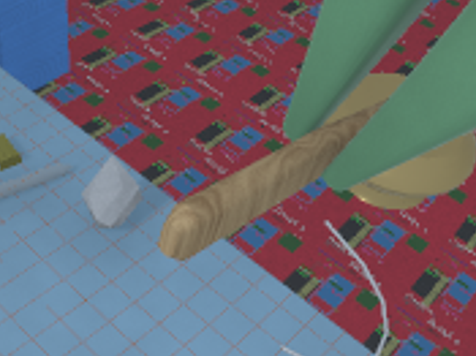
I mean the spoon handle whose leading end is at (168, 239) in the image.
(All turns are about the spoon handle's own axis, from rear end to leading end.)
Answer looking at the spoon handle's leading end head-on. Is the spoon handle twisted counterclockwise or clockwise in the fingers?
counterclockwise
